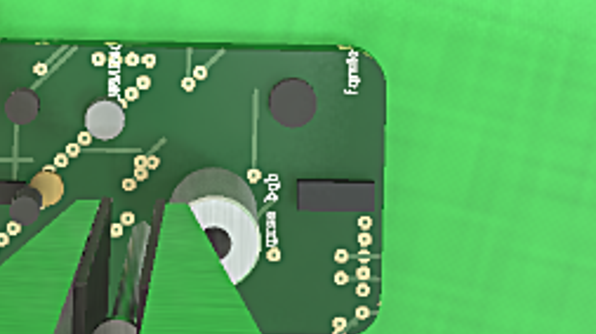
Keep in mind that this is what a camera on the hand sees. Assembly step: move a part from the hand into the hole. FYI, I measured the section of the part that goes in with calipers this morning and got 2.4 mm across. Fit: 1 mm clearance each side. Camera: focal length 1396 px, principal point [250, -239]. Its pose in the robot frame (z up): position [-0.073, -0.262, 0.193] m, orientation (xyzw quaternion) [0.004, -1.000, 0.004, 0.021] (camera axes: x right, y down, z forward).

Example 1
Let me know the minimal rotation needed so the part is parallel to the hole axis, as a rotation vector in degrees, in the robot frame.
[1, -2, 0]
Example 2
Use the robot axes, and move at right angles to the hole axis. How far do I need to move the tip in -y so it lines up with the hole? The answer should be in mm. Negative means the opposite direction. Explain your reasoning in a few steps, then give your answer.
Move right ≈ 8.7 mm, along [-1.00, 0.02, 0.00]
Move away from the camera ≈ 4.1 mm, along [0.02, 1.00, 0.00]
y: 8.7 × 0.02 + 4.1 × 1.0 = 4.3 mm
Answer: -4.3
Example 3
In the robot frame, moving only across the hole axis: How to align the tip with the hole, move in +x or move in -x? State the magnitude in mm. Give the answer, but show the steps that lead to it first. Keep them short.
Move right ≈ 8.7 mm, along [-1.00, 0.02, 0.00]
Move away from the camera ≈ 4.1 mm, along [0.02, 1.00, 0.00]
x: 8.7 × -1.0 + 4.1 × 0.02 = -8.6 mm
Answer: -x, 8.6 mm
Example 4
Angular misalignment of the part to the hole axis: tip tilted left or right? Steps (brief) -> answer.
Tip at [144, 222]
30 mm back along its center line: [121, 323]
If it were straight, that would be at [133, 319]
The difference has a component of 11.7 px left
At about 10.02 px/mm, that's 11.7 / 10.02 = 1.2 mm
Its back end leans asin(1.2 / 30) = 2° that way, so its tip points right
Answer: Right
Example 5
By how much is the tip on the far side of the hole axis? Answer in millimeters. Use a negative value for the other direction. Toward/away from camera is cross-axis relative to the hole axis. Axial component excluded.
-4.1
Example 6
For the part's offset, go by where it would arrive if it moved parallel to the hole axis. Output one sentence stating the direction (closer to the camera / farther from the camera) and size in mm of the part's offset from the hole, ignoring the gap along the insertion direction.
The part is 4.1 mm closer to the camera.
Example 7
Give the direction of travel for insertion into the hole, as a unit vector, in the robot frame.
[0.00, 0.00, -1.00]
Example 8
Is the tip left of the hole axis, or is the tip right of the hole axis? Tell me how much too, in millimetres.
Left, 8.7 mm
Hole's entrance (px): [213, 243]
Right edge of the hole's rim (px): [231, 244]
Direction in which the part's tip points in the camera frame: [0.00, 0.00, 1.00]
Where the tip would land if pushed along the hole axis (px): [145, 209]
